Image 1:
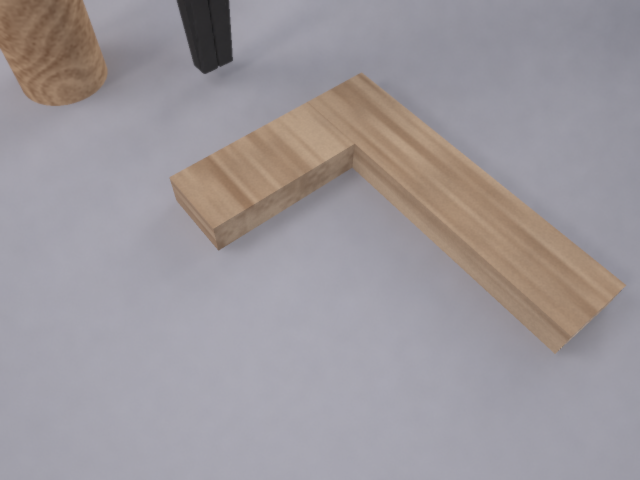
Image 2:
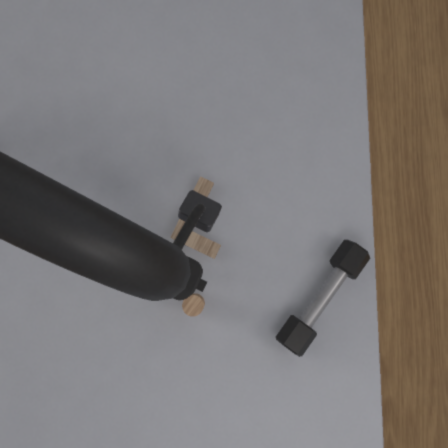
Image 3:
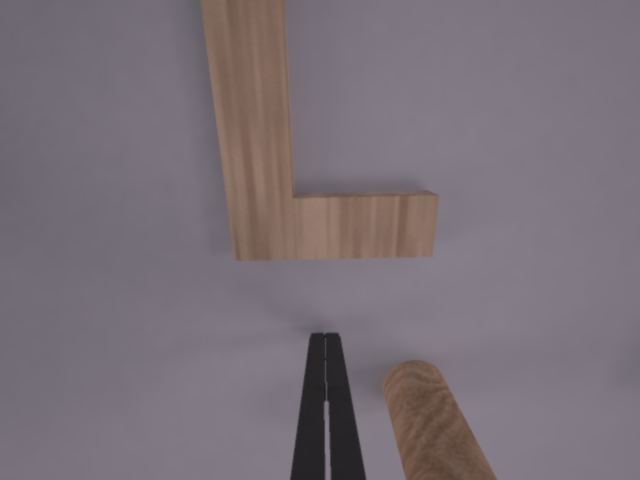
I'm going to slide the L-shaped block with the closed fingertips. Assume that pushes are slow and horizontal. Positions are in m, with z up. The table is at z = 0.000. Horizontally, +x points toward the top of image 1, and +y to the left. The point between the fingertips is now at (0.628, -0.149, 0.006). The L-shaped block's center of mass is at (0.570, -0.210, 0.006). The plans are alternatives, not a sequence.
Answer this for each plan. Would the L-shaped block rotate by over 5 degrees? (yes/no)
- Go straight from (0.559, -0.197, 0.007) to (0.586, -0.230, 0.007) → no
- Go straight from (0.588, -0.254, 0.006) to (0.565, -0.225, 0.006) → yes
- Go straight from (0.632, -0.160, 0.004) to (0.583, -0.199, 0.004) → no
